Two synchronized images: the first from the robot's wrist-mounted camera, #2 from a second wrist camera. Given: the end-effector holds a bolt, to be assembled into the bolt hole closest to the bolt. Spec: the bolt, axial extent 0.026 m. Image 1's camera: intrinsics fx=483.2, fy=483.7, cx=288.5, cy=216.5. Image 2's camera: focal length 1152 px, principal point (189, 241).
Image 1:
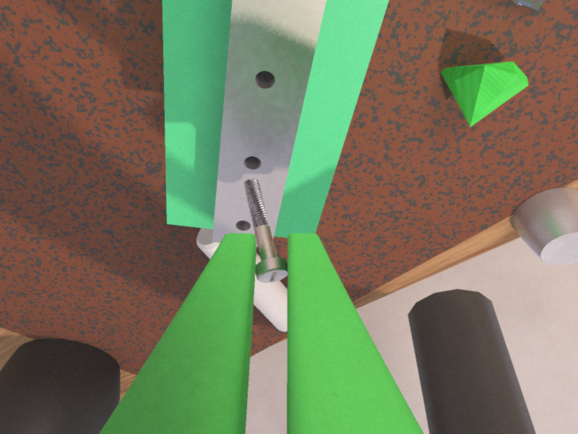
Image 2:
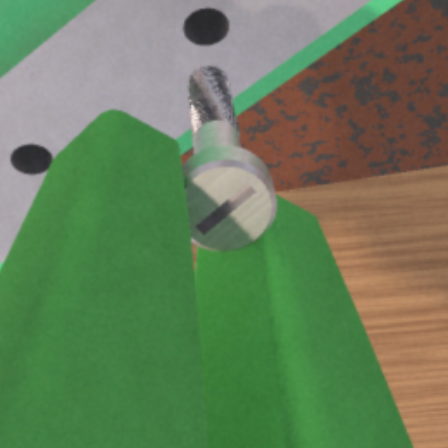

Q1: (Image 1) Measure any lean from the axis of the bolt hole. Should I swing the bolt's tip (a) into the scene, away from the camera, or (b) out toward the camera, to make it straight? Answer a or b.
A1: a

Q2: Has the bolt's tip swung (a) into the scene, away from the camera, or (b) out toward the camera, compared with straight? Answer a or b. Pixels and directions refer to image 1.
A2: b

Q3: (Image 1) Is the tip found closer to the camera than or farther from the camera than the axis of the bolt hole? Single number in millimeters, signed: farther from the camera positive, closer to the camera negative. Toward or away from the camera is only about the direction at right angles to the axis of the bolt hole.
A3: -0.6

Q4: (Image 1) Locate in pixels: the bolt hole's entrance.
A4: (252, 163)

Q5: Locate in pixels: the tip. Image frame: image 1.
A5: (251, 182)

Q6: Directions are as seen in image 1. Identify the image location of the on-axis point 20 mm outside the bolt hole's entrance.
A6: (247, 217)

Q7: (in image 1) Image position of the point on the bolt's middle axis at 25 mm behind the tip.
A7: (272, 271)

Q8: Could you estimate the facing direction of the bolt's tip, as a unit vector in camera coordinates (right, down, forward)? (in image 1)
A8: [-0.23, -0.85, 0.47]

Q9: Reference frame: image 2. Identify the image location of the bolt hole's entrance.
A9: (206, 27)

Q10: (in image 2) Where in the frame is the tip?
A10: (208, 84)

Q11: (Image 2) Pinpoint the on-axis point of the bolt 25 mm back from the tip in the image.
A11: (224, 202)

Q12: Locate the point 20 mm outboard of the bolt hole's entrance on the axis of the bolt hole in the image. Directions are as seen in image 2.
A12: (224, 170)

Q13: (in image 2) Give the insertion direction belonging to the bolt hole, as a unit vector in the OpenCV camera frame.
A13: [-0.07, -0.74, 0.67]

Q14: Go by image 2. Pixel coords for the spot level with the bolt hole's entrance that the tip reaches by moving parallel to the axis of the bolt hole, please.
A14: (201, 30)

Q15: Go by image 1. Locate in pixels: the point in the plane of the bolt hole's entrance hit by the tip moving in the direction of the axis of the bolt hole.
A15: (252, 161)

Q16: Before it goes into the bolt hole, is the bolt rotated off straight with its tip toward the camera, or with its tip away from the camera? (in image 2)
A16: It's rotated with its tip away from the camera.

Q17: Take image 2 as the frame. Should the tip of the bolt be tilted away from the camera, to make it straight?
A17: No

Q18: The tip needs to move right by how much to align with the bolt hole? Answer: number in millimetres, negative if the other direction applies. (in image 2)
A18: 0.5

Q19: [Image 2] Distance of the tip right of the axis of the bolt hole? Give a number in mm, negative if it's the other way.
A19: -0.5
